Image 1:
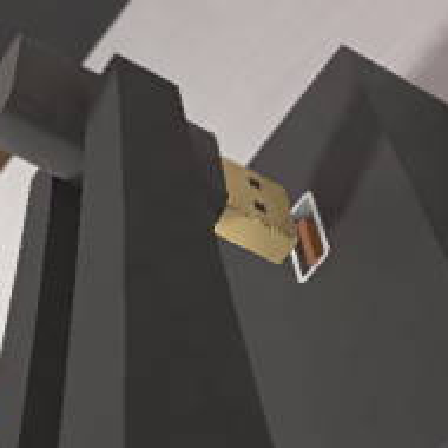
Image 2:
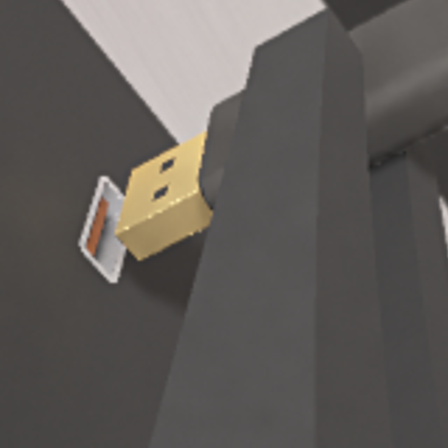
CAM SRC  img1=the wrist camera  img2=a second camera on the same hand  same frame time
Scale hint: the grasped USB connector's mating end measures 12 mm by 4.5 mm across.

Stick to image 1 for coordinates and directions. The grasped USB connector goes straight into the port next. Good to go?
Yes. It's lined up and straight, so guide it straight in.
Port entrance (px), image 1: (305, 235)
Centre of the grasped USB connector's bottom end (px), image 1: (283, 225)
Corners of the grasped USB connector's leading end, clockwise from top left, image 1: (285, 187), (301, 241), (280, 266), (266, 210)
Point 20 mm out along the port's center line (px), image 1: (178, 171)
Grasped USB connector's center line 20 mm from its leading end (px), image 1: (154, 160)
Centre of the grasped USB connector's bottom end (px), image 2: (134, 215)
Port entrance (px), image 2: (108, 227)
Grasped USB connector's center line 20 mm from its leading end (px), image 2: (285, 135)
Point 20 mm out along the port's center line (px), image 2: (257, 149)
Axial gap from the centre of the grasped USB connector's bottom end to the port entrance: 3.7 mm
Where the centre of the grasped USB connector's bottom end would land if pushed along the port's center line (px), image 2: (108, 228)
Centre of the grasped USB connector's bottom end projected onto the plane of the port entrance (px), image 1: (305, 236)
